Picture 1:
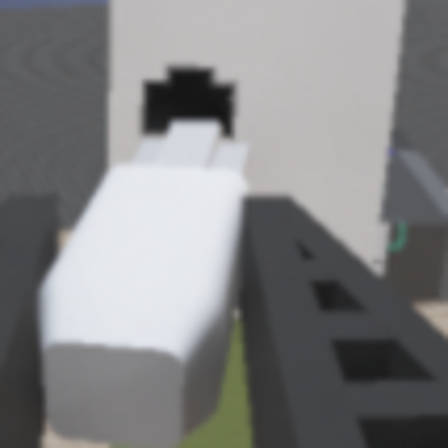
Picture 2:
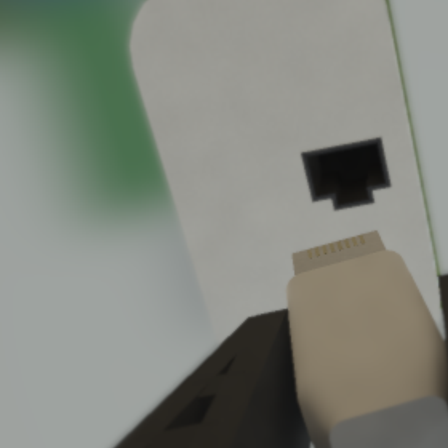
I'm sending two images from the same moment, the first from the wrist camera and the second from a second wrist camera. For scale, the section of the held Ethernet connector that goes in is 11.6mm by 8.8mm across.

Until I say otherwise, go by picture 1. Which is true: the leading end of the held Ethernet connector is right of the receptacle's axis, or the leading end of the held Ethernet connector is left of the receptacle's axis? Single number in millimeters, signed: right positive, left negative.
0.5
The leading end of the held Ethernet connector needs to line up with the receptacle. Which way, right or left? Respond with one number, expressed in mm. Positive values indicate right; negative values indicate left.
-0.5
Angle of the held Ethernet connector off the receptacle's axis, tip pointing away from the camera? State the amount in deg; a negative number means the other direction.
1
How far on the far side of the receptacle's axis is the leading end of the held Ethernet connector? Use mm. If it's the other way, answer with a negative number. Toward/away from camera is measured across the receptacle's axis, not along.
-3.9
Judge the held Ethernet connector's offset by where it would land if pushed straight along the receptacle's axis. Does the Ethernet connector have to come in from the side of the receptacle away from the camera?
No
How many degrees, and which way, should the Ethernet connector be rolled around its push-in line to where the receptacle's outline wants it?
2° clockwise.
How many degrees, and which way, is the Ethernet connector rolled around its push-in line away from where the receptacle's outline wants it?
2° counterclockwise.
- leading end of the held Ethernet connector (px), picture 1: (196, 169)
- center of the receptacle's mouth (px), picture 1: (188, 109)
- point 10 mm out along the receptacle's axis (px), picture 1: (190, 132)
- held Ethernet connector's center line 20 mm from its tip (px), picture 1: (169, 243)
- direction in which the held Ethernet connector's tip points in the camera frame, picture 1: [0.15, -0.37, 0.92]
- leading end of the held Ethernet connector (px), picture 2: (340, 263)
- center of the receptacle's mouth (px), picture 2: (346, 170)
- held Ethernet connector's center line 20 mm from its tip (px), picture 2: (358, 324)
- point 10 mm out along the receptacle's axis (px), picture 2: (343, 186)
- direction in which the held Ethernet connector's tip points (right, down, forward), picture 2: [-0.15, -0.36, 0.92]
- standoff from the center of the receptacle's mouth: 33.7 mm
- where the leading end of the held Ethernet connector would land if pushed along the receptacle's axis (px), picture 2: (350, 192)
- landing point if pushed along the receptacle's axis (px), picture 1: (190, 83)
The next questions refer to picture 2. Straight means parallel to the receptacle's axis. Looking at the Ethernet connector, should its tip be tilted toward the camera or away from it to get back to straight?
toward
